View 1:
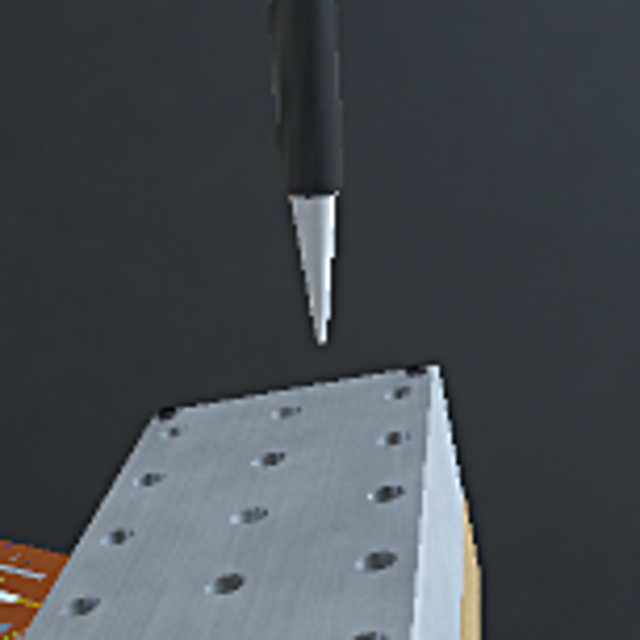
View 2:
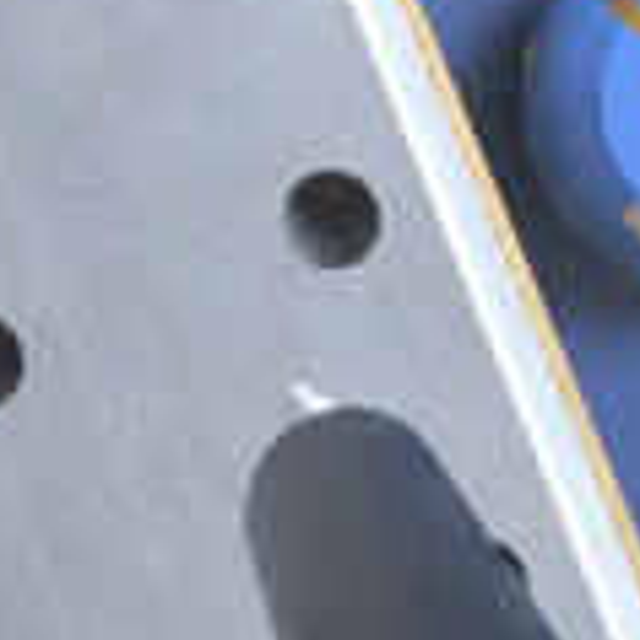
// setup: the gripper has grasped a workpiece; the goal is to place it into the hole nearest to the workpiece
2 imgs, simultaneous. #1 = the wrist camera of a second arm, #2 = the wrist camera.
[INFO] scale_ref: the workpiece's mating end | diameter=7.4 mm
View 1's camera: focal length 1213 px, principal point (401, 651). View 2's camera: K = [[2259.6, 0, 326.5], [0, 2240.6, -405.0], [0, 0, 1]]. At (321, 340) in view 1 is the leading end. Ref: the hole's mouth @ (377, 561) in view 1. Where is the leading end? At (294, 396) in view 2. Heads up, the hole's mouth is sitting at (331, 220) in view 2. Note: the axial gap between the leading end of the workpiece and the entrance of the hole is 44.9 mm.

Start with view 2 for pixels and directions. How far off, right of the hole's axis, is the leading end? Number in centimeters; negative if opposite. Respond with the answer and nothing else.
0.02
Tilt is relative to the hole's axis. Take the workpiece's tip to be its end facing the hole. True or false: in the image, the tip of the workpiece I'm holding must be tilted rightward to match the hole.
True
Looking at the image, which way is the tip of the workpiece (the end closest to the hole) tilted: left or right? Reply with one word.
left
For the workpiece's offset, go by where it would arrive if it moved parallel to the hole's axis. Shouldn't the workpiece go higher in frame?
Yes
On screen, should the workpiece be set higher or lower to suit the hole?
higher
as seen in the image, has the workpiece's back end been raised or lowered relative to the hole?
it's been raised.
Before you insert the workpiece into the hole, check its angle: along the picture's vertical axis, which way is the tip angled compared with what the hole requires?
Down
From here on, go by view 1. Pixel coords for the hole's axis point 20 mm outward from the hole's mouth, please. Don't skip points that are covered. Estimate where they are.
(355, 467)
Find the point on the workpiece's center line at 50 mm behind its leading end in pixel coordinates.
(303, 17)
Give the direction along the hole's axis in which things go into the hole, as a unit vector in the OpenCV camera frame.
[0.20, 0.83, 0.52]
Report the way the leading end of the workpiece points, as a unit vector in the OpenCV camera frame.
[0.02, 0.83, 0.55]
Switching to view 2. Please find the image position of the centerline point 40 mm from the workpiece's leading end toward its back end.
(391, 608)
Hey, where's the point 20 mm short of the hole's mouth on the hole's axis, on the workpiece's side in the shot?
(315, 277)
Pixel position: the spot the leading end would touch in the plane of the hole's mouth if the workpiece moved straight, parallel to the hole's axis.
(333, 238)
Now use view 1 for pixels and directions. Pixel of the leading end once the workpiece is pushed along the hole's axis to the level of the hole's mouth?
(375, 564)
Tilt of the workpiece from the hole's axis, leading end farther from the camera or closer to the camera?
Farther
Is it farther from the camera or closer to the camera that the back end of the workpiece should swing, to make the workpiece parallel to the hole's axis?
Farther
